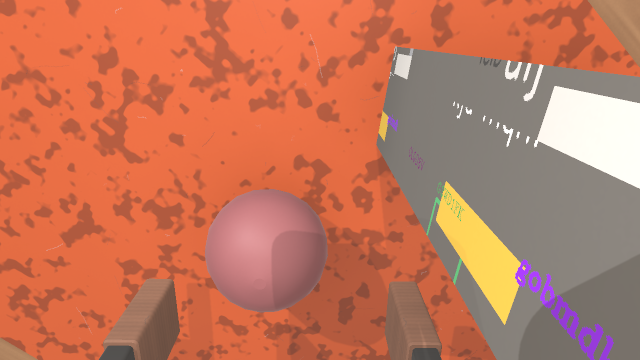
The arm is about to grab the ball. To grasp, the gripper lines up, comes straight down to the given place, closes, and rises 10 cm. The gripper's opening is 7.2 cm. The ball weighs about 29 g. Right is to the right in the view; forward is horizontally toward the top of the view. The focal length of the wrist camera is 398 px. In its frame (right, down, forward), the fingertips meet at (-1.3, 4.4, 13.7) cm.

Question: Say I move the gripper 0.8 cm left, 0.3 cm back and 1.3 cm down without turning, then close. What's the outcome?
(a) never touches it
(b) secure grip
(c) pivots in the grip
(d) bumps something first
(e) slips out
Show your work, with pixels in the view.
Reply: Open fingertips: (167, 291) and (358, 293)
Their height above the table: 2.7 cm
Way in: clear.
The fingers overlap it by 1.7 cm from their tips.
Width at the pads: 4.0 cm
Once gripped, the pads press on it about 20° from head-on.
Weight: about 29 g
Center of mass: (267, 248), 1.4 cm horizontally from the middle of where it's gripped
The pads can hold that.
Answer: b

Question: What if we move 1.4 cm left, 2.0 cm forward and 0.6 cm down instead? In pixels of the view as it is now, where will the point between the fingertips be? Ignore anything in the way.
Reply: (241, 249)

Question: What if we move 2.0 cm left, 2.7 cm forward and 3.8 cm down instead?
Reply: (239, 193)

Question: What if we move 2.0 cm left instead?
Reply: (224, 307)
